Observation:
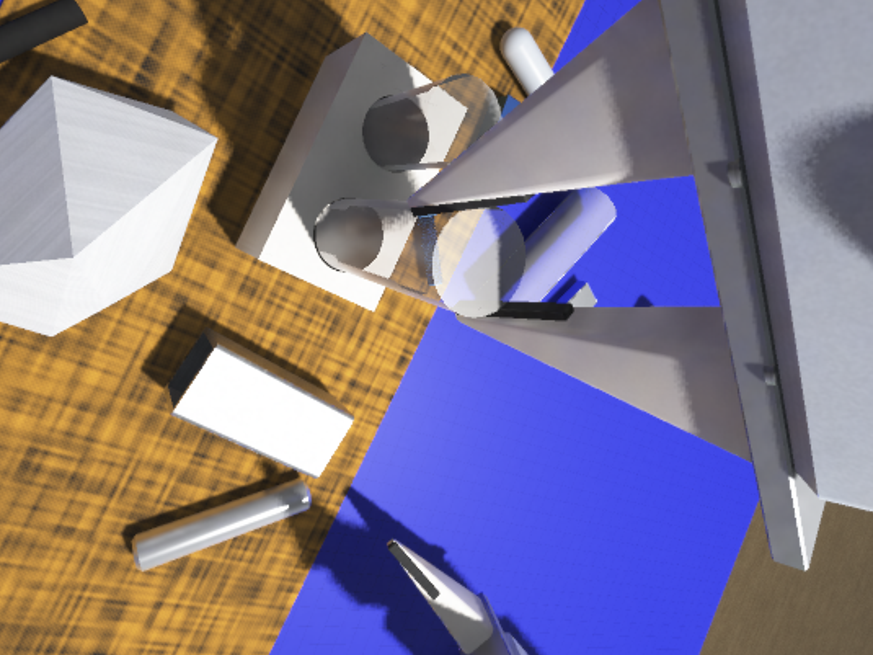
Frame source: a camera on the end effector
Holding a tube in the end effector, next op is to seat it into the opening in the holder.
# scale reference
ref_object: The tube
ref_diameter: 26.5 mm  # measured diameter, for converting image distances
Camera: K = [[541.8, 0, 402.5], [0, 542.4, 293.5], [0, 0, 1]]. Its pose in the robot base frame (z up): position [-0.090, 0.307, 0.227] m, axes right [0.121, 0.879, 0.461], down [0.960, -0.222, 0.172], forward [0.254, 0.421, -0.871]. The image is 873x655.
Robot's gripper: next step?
It's lined up and straight, so guide it straight in.
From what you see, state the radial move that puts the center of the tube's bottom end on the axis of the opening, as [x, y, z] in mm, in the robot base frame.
[0.2, 0.1, 0.0]
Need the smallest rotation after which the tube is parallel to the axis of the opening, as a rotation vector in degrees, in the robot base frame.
[0, 0, 0]
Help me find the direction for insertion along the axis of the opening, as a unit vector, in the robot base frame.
[0.00, 0.00, -1.00]
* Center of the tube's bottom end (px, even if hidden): (349, 235)
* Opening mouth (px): (349, 235)
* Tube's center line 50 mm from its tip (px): (414, 248)
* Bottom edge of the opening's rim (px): (342, 272)
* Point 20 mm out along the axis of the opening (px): (371, 240)
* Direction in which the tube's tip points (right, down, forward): [-0.46, -0.17, 0.87]
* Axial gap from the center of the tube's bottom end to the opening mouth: 0.2 mm
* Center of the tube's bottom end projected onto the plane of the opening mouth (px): (349, 235)
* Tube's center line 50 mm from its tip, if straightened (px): (415, 248)
